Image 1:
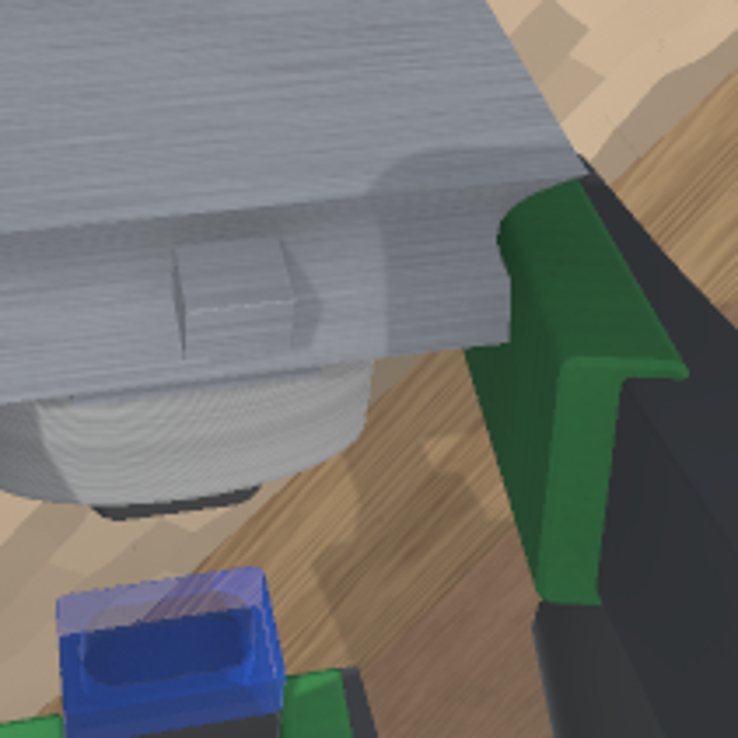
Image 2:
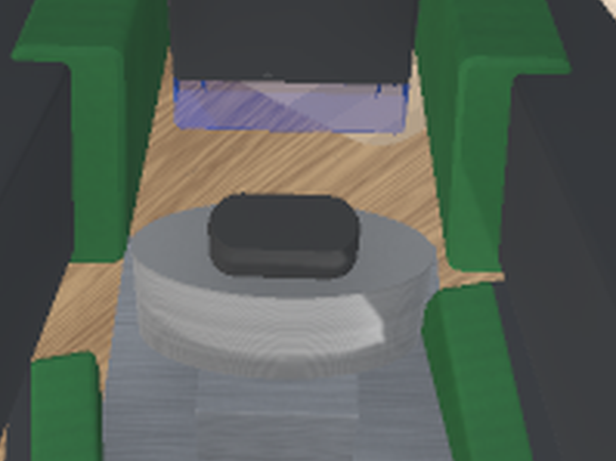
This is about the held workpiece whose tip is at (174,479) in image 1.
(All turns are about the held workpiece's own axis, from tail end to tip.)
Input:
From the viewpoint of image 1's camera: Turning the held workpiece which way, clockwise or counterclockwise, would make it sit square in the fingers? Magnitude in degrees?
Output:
11 degrees clockwise
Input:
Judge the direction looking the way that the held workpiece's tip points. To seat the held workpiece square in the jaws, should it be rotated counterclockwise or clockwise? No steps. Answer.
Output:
clockwise
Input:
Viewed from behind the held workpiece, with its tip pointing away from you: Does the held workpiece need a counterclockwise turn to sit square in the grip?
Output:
no
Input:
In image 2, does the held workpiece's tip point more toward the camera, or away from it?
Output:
toward
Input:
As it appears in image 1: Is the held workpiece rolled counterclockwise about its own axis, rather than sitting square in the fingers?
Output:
yes
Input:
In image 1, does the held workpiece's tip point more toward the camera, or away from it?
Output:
away
